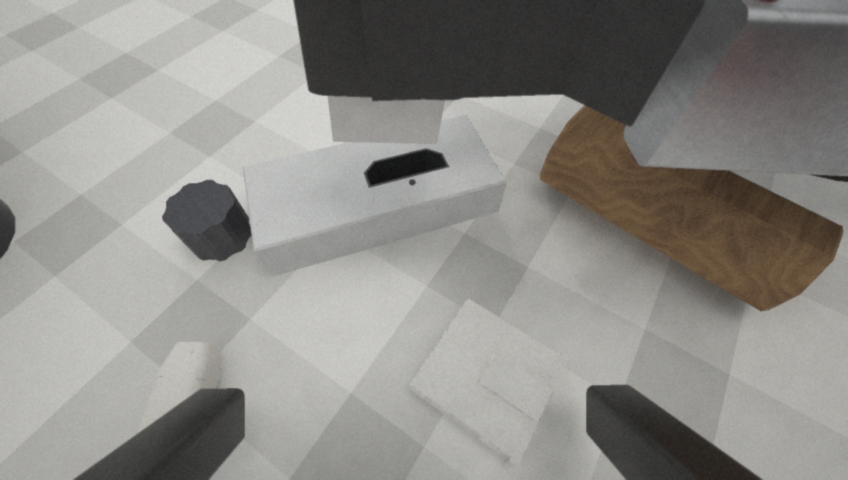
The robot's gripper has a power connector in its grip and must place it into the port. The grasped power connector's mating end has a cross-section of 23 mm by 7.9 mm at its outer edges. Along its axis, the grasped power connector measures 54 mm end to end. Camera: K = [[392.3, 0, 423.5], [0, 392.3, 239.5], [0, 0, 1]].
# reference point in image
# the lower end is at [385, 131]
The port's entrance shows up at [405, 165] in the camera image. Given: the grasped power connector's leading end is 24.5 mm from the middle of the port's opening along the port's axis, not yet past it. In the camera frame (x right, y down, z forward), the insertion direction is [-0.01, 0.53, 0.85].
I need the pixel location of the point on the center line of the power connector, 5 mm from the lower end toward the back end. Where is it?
[385, 113]

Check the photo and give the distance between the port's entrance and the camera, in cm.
11.9 cm

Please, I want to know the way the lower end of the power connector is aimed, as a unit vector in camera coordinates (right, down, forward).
[-0.11, 0.52, 0.85]

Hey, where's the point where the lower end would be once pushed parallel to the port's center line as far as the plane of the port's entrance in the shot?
[391, 198]

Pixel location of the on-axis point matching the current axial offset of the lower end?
[401, 96]

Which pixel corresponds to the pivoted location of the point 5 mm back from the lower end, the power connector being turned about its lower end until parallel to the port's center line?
[383, 113]

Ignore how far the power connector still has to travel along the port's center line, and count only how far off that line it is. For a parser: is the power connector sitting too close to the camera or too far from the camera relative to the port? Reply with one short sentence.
It is too close to the camera.

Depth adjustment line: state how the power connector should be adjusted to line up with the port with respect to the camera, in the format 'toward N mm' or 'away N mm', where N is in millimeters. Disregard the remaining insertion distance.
away 11.8 mm

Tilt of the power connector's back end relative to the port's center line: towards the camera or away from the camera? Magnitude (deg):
0.8° towards

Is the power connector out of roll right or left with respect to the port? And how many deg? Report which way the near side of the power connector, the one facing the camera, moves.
14.7° left

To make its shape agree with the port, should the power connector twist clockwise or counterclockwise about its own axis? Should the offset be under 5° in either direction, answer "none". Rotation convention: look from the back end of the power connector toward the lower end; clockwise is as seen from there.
Counterclockwise

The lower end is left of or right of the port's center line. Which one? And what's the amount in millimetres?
4.4 mm left

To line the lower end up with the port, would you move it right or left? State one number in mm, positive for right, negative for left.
4.4

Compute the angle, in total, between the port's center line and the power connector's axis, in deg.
5.7
